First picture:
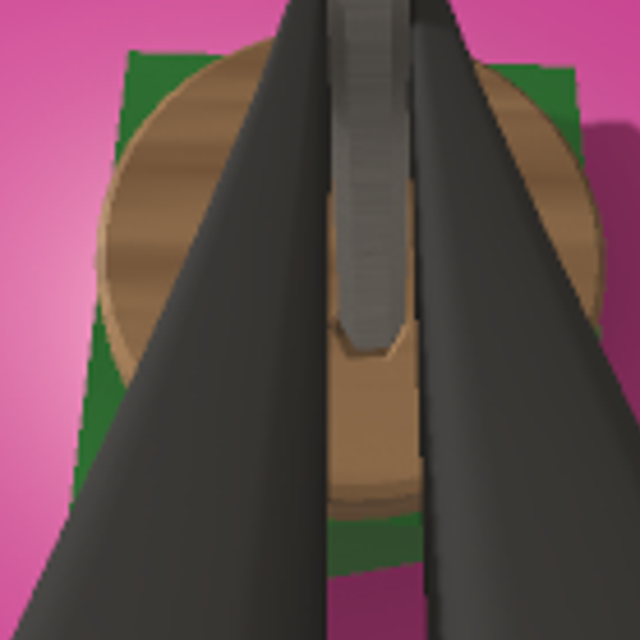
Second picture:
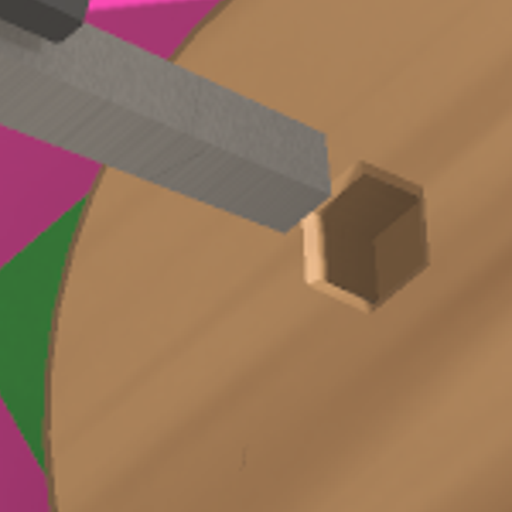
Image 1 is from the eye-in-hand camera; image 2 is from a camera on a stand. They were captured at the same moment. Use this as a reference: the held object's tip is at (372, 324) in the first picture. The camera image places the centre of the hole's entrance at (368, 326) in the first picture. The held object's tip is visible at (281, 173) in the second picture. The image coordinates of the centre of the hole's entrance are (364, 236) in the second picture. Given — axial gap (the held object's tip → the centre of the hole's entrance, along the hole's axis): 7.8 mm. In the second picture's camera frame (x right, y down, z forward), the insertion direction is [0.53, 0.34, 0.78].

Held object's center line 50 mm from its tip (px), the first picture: (368, 33)
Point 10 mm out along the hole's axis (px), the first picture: (374, 292)
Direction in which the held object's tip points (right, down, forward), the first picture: [-0.01, 0.68, 0.73]
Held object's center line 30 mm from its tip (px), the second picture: (78, 87)
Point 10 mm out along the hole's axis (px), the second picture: (287, 203)
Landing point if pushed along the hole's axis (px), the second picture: (341, 199)
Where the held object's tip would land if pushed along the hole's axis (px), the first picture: (368, 349)
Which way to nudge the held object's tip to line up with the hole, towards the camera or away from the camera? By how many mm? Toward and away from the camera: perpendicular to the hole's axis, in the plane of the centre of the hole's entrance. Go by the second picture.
Towards, 2 mm
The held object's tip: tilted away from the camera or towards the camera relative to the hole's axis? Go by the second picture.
Away
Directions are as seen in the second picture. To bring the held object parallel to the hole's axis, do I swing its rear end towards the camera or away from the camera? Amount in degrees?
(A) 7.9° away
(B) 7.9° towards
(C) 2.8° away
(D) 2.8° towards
A
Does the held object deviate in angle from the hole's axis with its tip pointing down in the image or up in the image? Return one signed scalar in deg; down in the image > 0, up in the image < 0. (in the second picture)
-0.3
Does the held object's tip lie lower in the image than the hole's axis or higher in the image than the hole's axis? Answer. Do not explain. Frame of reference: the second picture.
Higher
